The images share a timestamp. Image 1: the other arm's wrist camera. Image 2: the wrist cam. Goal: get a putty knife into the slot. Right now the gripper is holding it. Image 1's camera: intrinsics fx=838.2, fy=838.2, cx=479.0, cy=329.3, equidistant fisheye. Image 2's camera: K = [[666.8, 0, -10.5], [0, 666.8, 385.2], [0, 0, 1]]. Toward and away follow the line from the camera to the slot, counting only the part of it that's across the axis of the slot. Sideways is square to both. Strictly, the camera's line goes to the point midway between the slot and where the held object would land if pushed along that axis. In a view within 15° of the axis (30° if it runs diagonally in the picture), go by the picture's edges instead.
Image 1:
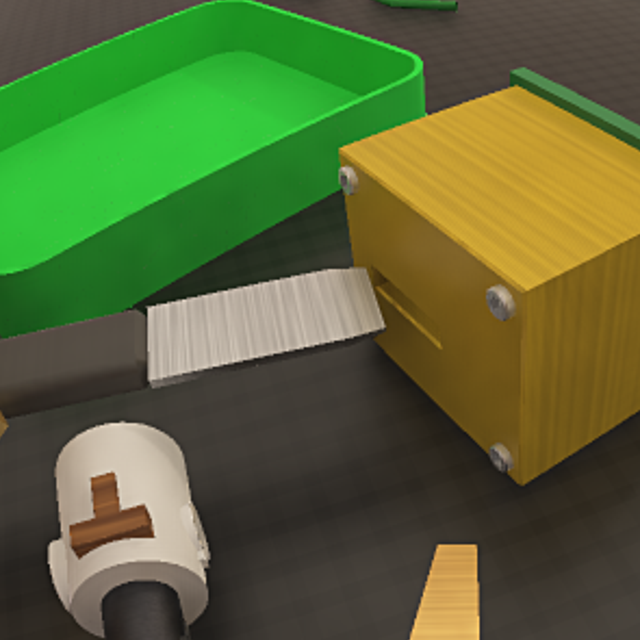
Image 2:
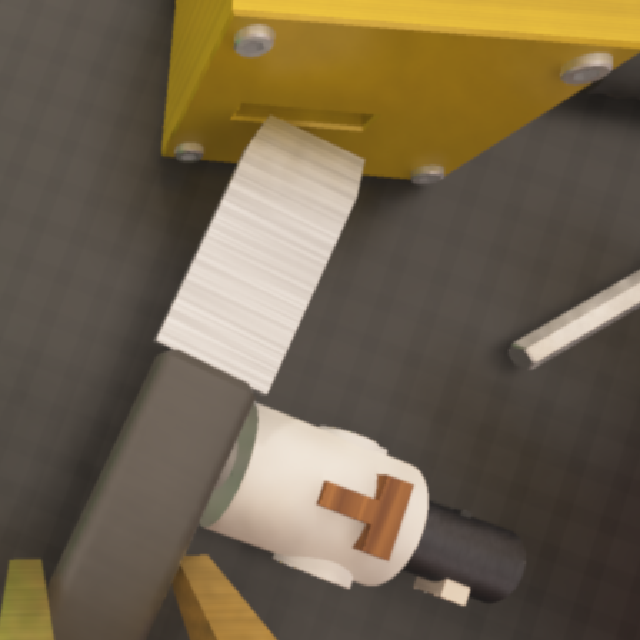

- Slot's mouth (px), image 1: [405, 305]
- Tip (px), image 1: [375, 298]
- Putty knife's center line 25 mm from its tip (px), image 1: [262, 322]
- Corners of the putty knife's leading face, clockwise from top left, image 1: [365, 267], [385, 327], [386, 331], [365, 271]
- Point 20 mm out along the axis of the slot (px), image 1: [328, 343]
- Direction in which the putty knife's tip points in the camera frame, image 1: [0.95, -0.20, 0.22]
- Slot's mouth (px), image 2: [303, 117]
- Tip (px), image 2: [315, 138]
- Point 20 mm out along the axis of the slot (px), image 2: [295, 211]
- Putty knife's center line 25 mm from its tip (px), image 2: [263, 250]
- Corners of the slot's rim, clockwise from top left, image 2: [243, 104], [375, 116], [361, 129], [234, 118]
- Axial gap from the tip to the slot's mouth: 7.5 mm
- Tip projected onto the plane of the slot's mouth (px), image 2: [318, 102]
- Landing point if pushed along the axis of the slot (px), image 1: [403, 285]
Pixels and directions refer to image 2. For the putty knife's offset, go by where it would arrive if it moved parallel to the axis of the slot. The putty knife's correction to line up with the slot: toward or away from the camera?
Away
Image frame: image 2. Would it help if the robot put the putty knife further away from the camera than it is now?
Yes
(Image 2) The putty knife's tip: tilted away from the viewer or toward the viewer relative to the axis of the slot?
Away
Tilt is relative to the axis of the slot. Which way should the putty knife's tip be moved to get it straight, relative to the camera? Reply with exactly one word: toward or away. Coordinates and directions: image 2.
toward
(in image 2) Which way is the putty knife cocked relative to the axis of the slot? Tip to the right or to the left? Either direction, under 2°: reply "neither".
Right
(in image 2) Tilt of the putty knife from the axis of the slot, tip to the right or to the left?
Right
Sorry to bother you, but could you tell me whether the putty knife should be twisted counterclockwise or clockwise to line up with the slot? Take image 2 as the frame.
Counterclockwise
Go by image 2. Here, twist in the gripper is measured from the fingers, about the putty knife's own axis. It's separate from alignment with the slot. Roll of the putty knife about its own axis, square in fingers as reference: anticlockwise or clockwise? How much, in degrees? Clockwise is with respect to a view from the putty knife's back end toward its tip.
0°
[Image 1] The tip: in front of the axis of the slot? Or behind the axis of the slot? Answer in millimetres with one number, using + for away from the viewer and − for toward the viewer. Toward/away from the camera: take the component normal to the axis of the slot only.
-4.5
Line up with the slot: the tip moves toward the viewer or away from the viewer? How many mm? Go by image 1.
4.5 mm away
